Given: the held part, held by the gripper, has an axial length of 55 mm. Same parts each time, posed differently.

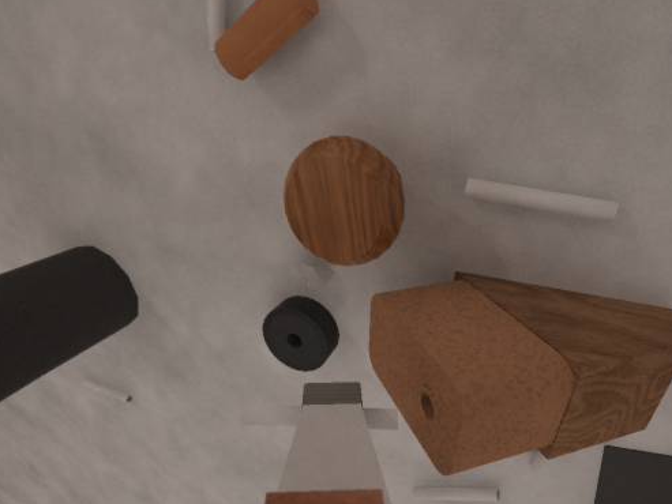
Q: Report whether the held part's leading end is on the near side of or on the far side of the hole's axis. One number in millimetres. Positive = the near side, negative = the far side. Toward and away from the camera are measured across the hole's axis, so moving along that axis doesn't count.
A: -1
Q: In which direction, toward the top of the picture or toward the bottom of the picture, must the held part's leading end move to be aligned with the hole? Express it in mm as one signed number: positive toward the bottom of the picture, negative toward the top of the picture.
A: -2
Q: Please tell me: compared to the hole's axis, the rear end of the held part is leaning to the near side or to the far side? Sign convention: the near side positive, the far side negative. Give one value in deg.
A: -15
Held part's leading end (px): (397, 419)
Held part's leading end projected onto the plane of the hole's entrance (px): (426, 412)
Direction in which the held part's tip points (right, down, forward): [1.00, 0.03, -0.04]
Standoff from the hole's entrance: 12 mm

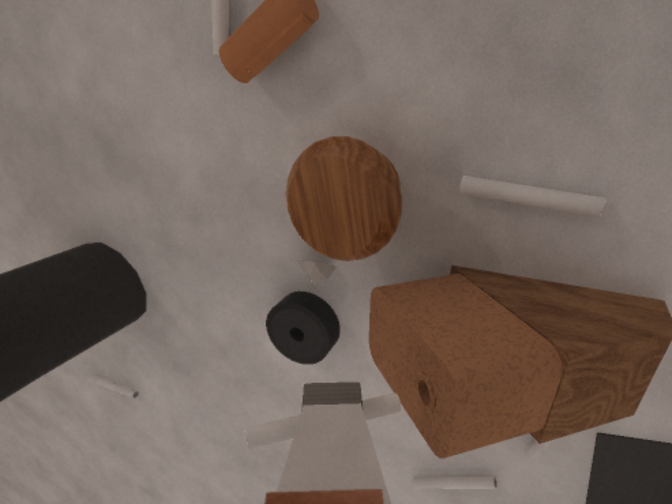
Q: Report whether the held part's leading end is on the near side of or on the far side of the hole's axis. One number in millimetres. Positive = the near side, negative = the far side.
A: 0
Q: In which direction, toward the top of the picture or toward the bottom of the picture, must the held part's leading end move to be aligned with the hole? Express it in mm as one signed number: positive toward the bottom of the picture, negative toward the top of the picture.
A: -1
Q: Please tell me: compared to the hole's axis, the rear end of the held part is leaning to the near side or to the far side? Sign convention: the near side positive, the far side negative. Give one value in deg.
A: 0
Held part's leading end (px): (396, 402)
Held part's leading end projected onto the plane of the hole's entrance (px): (424, 395)
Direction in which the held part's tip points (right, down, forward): [0.95, -0.17, 0.27]
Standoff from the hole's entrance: 11 mm

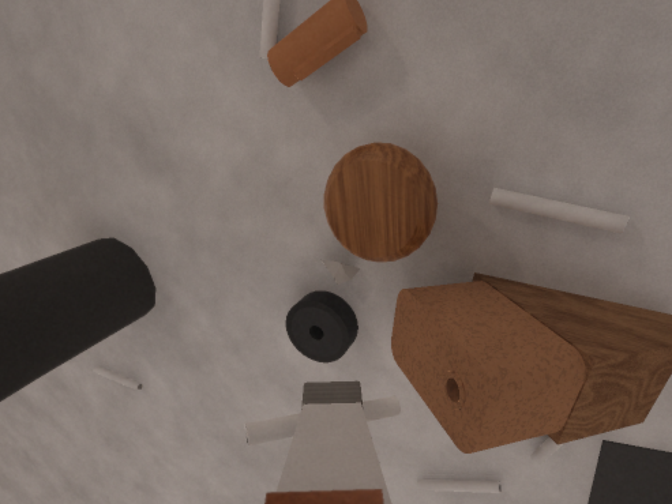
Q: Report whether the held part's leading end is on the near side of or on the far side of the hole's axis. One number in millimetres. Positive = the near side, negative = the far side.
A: 2
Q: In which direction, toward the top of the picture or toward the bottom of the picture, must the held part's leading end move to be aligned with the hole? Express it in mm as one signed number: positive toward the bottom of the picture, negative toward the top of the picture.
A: -2
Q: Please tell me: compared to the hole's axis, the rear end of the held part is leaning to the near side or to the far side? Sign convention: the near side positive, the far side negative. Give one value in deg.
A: 2
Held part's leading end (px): (395, 405)
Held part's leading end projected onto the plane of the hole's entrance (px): (454, 394)
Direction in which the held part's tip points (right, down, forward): [0.94, -0.11, 0.33]
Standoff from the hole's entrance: 25 mm

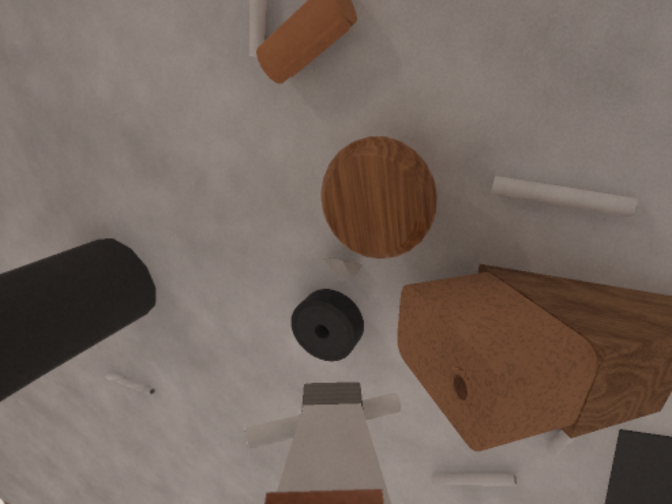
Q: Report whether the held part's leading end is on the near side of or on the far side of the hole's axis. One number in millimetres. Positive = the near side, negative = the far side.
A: 0
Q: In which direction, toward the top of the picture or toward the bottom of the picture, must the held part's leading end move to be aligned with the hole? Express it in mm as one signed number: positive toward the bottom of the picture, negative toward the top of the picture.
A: 0
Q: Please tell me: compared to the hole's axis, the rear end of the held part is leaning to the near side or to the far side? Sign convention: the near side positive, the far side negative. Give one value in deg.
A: 0
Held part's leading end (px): (396, 402)
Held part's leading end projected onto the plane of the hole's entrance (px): (459, 387)
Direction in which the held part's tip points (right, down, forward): [0.95, -0.17, 0.27]
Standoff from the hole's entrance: 27 mm

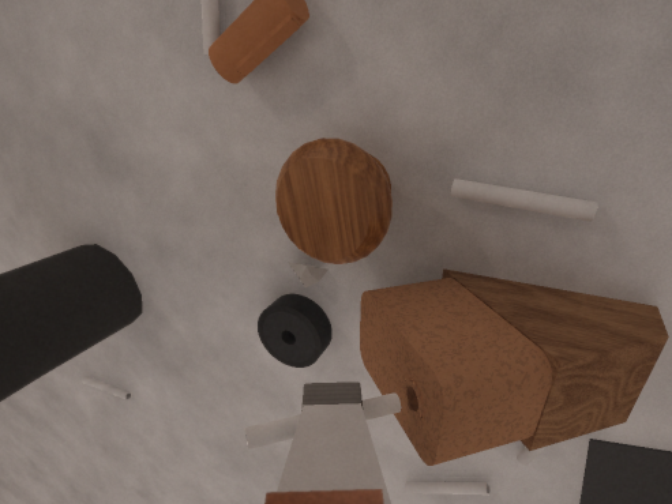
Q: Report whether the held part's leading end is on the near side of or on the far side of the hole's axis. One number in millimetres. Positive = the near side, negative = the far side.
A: -1
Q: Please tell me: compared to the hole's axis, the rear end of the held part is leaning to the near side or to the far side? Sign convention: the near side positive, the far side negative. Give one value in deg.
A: 0
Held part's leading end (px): (396, 402)
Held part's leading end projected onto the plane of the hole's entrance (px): (411, 399)
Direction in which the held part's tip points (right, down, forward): [0.95, -0.17, 0.27]
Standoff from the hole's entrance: 6 mm

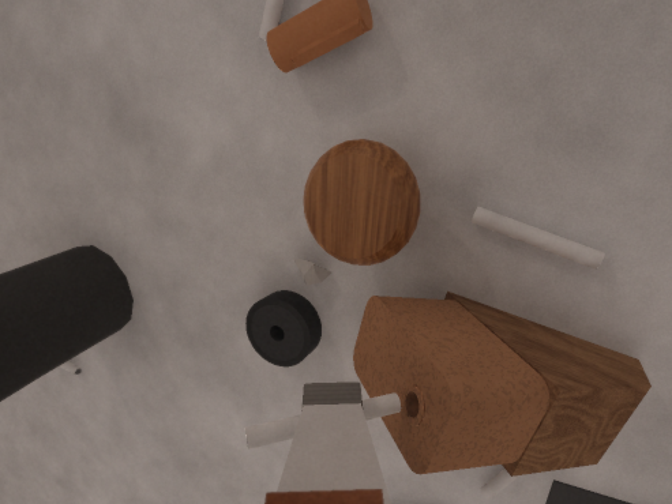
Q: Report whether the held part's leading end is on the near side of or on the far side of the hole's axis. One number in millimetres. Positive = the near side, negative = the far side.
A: -1
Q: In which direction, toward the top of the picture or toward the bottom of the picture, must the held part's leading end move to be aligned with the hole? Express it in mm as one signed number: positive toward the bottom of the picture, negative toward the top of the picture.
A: 1
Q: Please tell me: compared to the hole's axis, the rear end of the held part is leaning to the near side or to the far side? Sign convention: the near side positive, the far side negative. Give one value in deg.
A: -8
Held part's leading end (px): (396, 402)
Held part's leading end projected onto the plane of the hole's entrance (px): (409, 401)
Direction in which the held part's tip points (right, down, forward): [0.95, -0.17, 0.27]
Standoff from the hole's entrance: 5 mm
